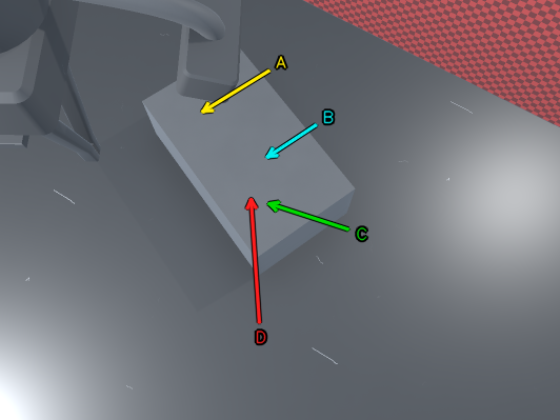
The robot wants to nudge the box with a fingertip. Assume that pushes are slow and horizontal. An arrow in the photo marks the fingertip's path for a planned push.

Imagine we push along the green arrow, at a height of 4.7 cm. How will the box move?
It slides, and turns clockwise by about 10° (seen from above).
